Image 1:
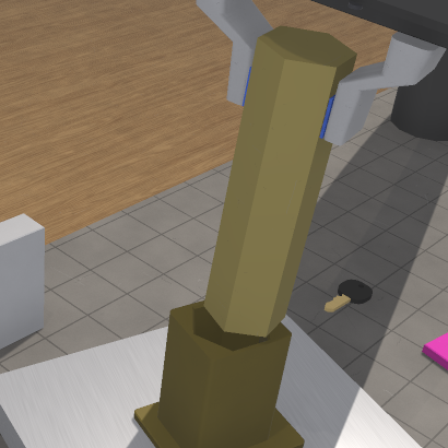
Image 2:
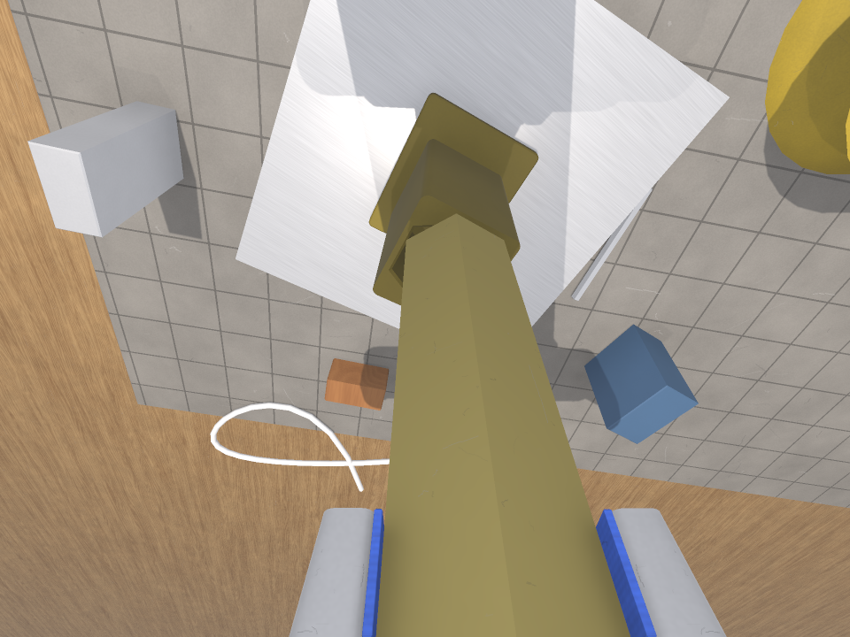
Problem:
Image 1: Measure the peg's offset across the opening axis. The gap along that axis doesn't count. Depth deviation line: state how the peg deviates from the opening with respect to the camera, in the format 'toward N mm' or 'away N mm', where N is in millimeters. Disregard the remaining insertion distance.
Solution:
away 3 mm
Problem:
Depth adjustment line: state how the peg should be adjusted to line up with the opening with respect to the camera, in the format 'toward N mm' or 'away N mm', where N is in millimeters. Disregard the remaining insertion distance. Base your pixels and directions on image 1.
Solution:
toward 3 mm
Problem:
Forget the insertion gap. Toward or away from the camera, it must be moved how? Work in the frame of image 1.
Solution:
Toward the camera
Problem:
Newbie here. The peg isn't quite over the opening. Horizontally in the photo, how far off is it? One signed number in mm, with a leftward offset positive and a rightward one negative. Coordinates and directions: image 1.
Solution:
-5 mm
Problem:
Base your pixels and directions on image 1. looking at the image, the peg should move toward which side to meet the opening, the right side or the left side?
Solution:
the left side
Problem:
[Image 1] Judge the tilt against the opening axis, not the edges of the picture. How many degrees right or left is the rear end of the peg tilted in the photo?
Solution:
2° right.
